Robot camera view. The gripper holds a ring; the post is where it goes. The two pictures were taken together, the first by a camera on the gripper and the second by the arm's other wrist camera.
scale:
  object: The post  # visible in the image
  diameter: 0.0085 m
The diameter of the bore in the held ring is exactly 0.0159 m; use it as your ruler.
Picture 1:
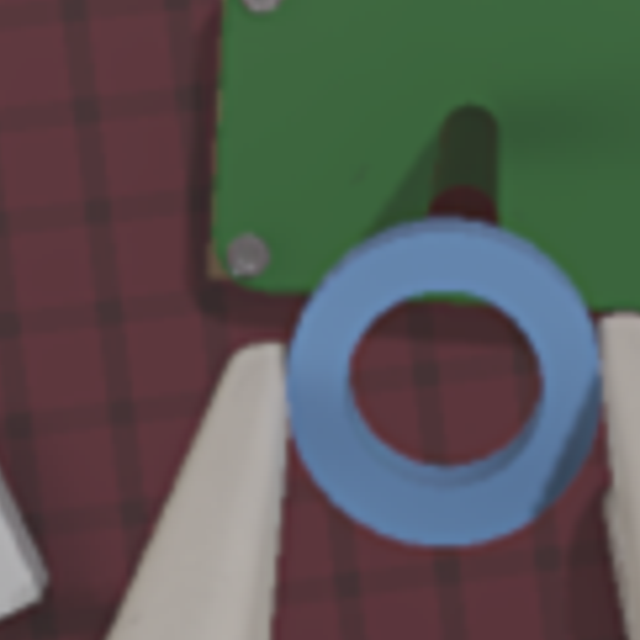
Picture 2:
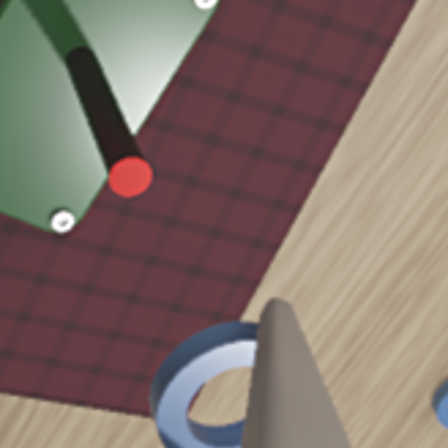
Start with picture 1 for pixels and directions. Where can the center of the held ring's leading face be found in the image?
(445, 370)
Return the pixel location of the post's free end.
(462, 221)
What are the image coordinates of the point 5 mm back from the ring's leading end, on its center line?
(444, 388)
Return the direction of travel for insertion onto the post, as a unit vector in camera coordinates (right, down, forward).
[0.01, -0.04, 1.00]
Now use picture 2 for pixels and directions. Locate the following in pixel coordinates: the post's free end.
(130, 177)
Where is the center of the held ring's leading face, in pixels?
(226, 385)
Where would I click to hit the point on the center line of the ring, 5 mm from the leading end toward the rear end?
(235, 406)
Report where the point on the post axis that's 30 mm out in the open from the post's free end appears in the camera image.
(162, 254)
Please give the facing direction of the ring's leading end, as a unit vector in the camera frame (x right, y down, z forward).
[-0.29, -0.45, 0.85]
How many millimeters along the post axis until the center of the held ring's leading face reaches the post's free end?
67.8 mm
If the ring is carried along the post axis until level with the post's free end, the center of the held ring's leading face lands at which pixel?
(137, 178)
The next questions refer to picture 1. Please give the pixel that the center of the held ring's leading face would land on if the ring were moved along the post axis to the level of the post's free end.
(460, 208)
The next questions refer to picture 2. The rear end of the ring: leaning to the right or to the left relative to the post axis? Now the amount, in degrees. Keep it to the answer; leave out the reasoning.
0 degrees
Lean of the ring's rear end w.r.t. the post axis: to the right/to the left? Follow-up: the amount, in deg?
0 degrees
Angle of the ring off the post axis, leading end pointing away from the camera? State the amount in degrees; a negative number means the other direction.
0
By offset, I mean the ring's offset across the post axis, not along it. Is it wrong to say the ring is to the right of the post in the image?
No
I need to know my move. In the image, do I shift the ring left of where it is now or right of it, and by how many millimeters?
Left of it, 1.2 mm
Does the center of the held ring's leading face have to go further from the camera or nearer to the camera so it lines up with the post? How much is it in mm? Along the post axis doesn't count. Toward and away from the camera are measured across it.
1.0 mm nearer
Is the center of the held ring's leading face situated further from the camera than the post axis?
Yes
